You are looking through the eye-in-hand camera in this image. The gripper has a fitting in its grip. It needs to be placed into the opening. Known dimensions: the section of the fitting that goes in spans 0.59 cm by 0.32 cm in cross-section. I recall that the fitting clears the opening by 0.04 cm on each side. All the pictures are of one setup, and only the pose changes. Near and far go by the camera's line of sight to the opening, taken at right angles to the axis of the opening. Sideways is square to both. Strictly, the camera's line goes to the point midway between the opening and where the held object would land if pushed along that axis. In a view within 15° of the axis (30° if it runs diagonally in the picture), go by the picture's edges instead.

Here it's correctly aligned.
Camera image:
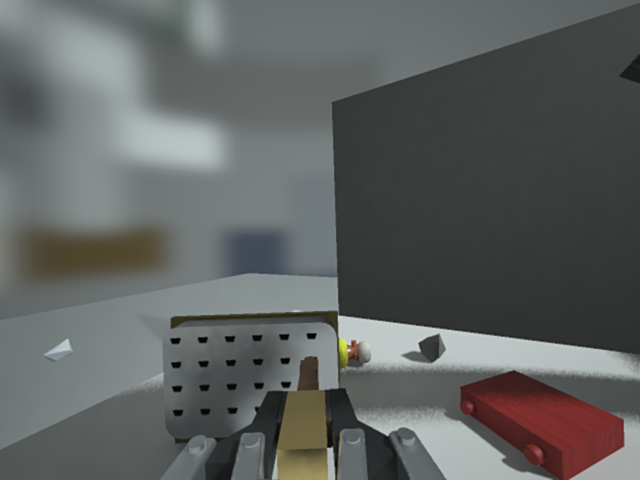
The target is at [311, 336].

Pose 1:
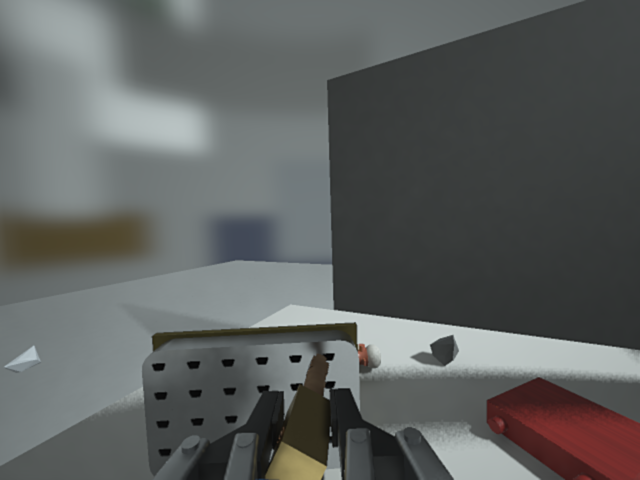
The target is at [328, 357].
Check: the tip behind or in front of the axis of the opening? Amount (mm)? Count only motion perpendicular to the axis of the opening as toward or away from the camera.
2 mm in front
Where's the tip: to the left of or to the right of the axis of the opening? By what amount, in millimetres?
4 mm left
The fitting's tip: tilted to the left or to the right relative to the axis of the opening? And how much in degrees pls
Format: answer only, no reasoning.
9.3 degrees right
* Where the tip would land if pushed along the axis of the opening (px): [320, 355]
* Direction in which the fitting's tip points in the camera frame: [0.11, -0.03, 0.99]

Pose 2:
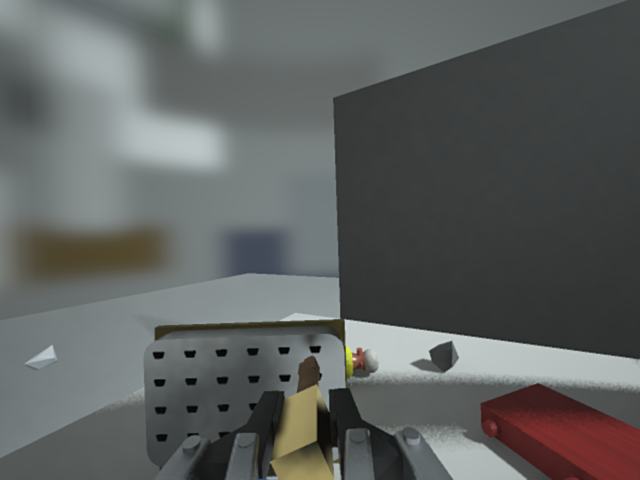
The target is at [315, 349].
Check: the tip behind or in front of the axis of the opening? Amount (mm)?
1 mm behind
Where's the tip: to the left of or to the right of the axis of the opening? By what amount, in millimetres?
3 mm left
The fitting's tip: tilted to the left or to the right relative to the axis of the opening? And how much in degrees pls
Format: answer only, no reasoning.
0.0 degrees
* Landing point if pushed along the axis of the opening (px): [310, 350]
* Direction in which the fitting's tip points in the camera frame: [-0.01, 0.00, 1.00]

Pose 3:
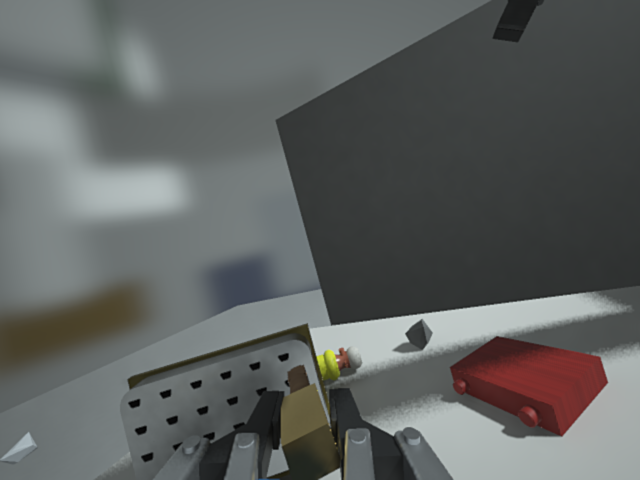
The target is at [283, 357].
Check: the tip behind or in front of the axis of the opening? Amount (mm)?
4 mm in front
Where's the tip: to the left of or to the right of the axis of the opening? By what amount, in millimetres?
8 mm right
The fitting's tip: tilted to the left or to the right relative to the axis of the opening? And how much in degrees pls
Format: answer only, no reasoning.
4.3 degrees left
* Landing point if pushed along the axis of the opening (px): [296, 352]
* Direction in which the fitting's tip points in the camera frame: [-0.16, 0.13, 0.98]

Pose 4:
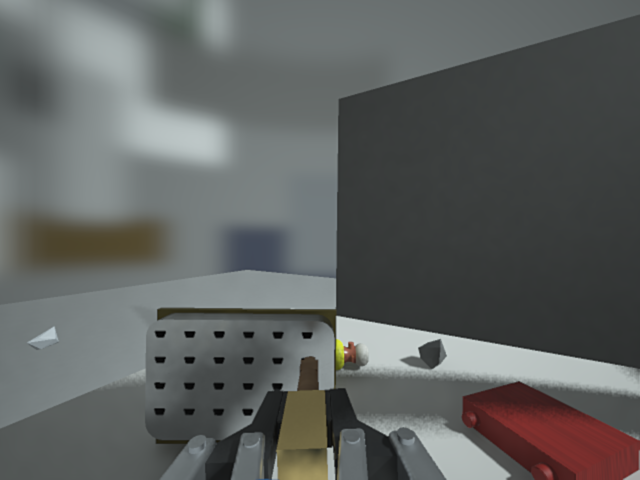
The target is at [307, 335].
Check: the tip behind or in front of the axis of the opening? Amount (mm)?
5 mm behind
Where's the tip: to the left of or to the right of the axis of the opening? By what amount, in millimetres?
3 mm right
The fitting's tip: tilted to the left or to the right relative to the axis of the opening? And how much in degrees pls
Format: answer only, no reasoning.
0.0 degrees
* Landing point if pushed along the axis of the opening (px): [311, 343]
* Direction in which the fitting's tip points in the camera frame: [-0.01, 0.00, 1.00]

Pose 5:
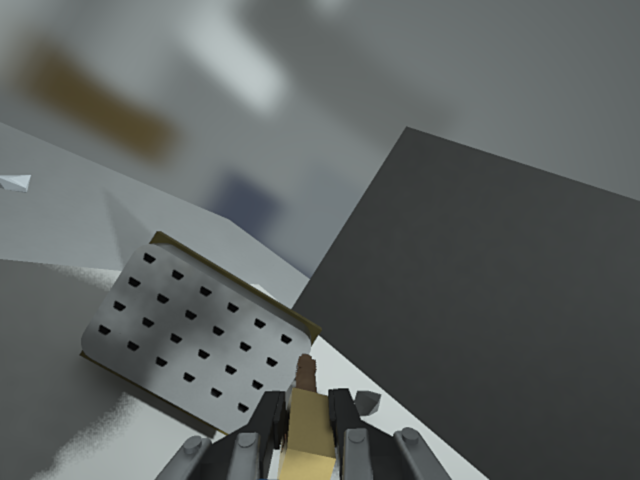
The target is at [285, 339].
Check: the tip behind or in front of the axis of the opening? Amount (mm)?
3 mm behind
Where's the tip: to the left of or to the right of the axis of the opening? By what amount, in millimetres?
12 mm right
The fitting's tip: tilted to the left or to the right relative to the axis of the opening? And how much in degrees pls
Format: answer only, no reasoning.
0.0 degrees
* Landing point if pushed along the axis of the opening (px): [306, 345]
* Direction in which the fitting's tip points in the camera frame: [-0.06, -0.04, 1.00]

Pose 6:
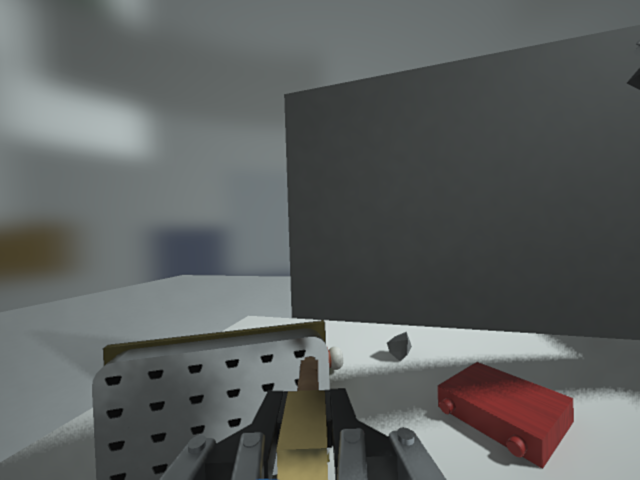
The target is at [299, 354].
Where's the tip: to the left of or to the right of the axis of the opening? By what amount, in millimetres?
5 mm right
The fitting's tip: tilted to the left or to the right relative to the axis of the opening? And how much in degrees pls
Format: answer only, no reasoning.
12.2 degrees right
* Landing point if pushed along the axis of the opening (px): [308, 352]
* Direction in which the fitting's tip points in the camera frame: [-0.01, 0.00, 1.00]

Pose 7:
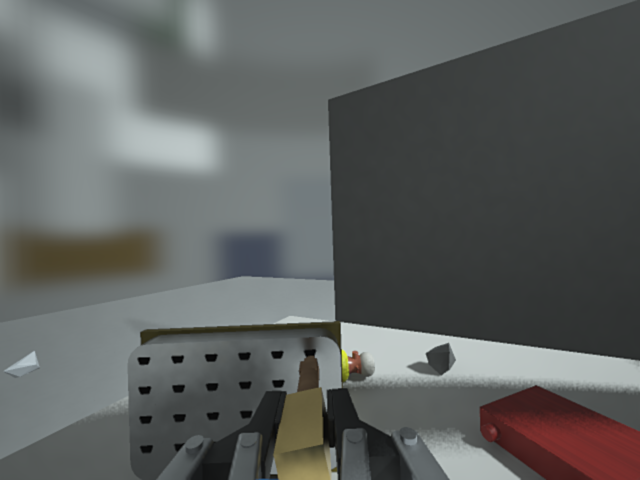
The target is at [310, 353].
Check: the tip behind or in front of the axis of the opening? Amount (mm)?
1 mm behind
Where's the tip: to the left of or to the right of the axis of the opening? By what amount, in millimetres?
0 mm
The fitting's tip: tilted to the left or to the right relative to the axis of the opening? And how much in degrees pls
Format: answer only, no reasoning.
1.2 degrees right
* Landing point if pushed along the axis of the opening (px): [310, 355]
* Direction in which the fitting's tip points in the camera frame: [-0.01, 0.00, 1.00]
